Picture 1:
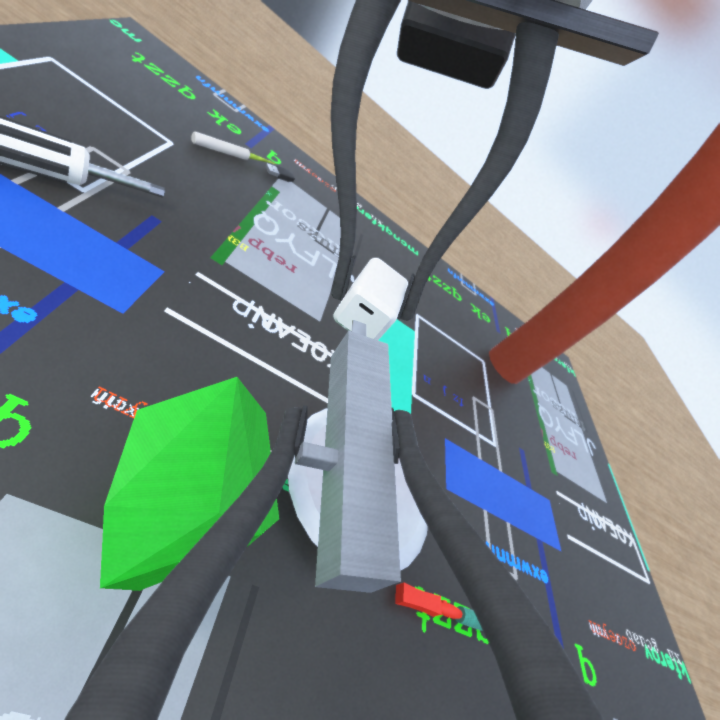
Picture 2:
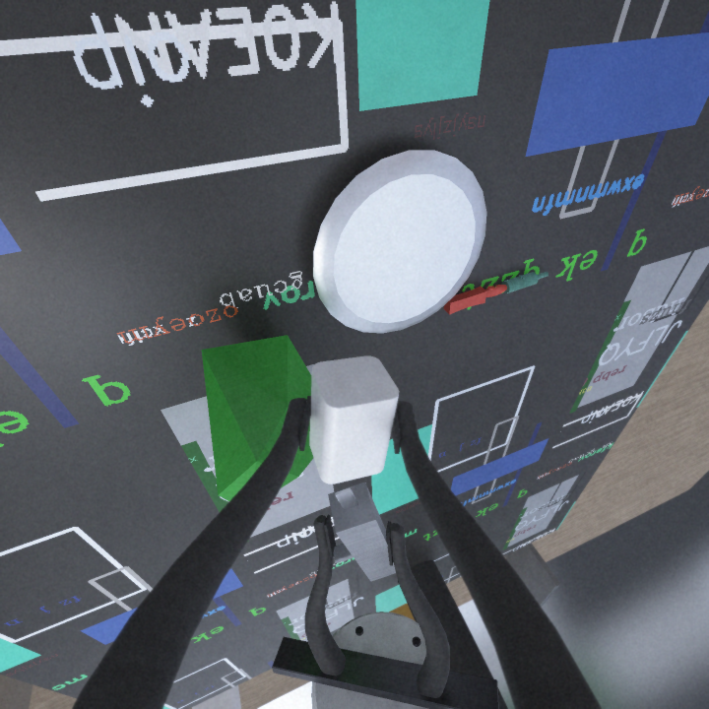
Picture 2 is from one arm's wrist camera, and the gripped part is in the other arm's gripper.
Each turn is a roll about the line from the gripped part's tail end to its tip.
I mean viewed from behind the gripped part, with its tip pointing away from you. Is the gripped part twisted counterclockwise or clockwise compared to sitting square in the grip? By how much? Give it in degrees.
clockwise, 24°
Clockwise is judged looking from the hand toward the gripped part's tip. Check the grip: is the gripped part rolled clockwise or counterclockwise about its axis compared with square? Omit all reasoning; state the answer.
clockwise
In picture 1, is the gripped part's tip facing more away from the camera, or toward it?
away
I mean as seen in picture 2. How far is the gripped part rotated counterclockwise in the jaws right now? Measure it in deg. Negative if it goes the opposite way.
+24
